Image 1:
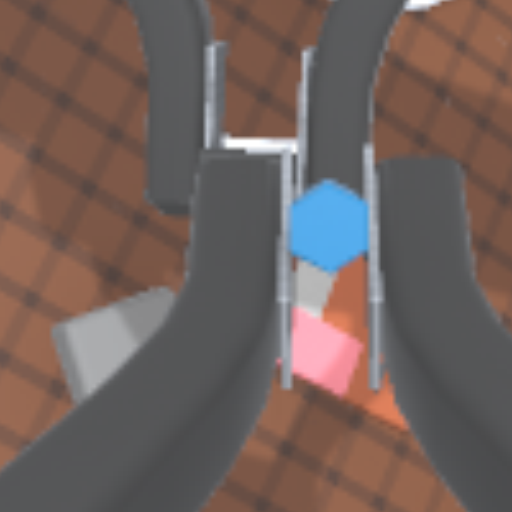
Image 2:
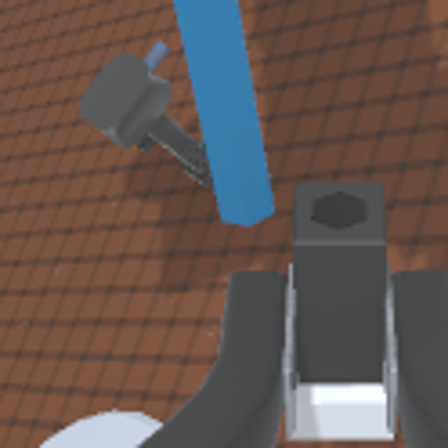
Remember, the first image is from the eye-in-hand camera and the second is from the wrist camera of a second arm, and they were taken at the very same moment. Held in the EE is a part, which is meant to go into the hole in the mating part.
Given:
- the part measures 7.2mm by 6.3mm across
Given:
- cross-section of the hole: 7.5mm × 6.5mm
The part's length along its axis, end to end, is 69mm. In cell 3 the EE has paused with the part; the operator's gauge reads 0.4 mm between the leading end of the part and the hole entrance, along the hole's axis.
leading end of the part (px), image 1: (328, 207)
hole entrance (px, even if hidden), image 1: (239, 202)
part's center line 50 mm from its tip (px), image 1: (329, 221)
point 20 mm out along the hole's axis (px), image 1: (212, 208)
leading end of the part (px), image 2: (247, 208)
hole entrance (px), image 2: (339, 210)
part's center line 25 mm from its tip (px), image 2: (210, 22)
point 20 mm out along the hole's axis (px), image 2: (338, 62)
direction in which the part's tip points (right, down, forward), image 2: [0.11, 0.70, 0.70]
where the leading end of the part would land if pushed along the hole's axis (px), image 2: (247, 211)
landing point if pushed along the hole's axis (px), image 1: (329, 207)

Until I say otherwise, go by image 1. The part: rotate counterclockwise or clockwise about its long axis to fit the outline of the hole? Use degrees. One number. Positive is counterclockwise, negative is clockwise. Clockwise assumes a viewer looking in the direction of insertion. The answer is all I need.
-7

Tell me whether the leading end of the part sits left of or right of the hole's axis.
right

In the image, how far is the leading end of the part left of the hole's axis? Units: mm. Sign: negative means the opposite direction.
-10.9

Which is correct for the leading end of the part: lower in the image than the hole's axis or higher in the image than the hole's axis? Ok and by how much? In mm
lower, 0.6 mm

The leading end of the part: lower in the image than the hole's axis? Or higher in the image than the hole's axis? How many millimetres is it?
lower, 0.6 mm
